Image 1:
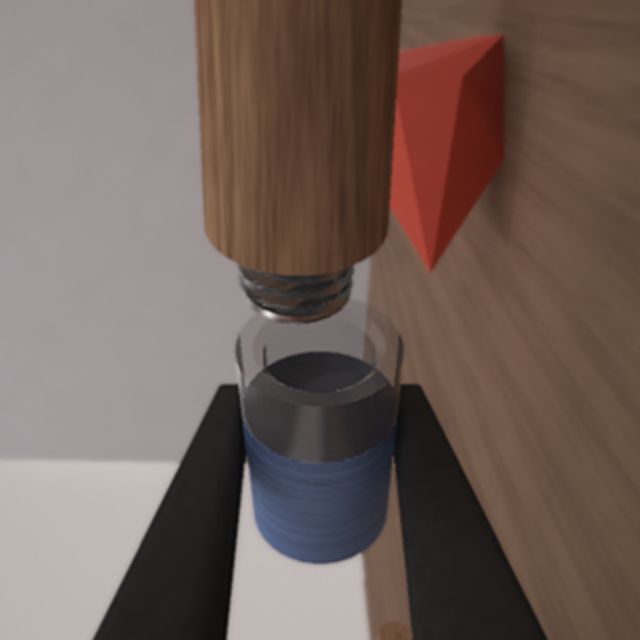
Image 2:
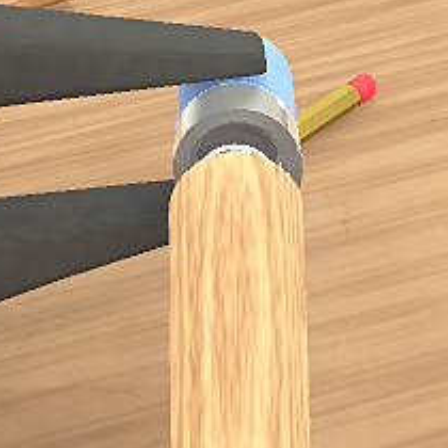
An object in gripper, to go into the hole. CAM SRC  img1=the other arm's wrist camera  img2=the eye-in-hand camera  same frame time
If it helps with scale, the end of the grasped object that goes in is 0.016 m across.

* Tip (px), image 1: [296, 291]
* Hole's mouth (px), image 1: [319, 345]
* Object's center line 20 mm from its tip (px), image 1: [297, 157]
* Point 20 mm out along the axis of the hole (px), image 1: [318, 230]
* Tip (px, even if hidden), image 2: [235, 182]
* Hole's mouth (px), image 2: [237, 171]
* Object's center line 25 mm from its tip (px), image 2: [236, 258]
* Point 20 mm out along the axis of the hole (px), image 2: [238, 224]
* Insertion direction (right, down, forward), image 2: [-0.01, -0.68, 0.74]
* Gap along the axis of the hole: 10.3 mm
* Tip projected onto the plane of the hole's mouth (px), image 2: [234, 156]
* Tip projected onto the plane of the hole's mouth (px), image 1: [298, 346]
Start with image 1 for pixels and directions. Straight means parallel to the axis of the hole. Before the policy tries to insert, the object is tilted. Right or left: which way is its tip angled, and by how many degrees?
Left, 1.8 degrees
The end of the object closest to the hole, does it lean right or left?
It leans left.
